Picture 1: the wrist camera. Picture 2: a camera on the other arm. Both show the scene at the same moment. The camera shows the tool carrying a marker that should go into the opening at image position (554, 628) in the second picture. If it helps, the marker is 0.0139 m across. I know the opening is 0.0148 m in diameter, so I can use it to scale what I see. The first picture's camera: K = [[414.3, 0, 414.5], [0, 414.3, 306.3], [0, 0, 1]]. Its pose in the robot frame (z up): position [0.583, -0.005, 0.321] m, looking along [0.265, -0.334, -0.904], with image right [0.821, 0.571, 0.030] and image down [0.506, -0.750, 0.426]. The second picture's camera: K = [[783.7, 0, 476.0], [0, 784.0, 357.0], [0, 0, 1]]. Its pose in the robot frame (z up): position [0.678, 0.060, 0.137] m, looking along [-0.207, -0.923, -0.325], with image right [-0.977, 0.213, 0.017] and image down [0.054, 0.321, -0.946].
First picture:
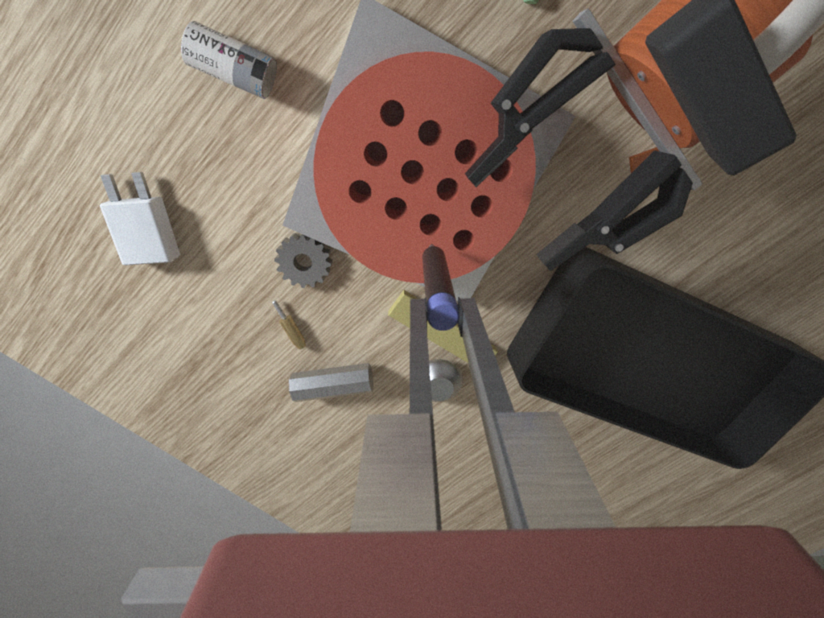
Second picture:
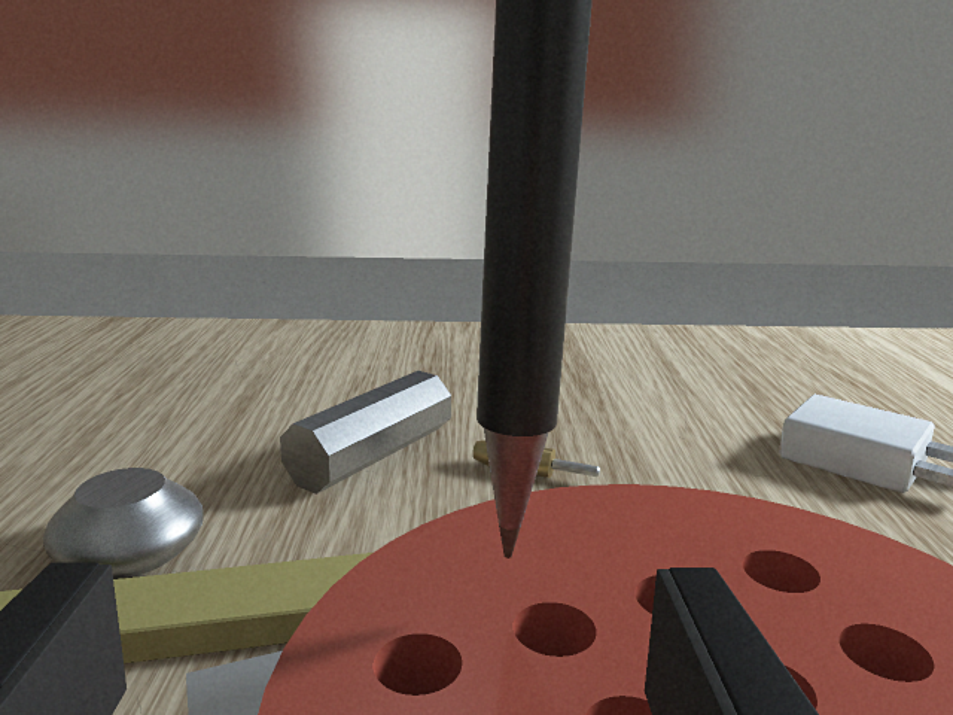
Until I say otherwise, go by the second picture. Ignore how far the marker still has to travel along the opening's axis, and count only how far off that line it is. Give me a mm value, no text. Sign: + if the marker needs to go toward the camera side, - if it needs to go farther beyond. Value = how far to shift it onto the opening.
6.5
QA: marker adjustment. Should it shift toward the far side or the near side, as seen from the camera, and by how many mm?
Near side, 6.5 mm
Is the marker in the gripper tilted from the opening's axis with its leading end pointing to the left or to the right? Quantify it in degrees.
left, 1°
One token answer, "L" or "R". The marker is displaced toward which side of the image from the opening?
L
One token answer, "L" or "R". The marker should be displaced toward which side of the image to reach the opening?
R
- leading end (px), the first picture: (431, 244)
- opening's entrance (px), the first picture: (430, 224)
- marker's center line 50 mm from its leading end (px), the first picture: (435, 269)
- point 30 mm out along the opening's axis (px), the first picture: (433, 236)
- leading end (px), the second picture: (507, 556)
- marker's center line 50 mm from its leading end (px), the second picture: (525, 289)
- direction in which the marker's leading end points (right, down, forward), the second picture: [-0.04, 0.95, 0.32]
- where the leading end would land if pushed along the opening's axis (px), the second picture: (506, 602)
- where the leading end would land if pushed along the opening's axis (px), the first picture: (430, 240)
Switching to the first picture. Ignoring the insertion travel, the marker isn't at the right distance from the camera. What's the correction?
Bring it closer to the camera.
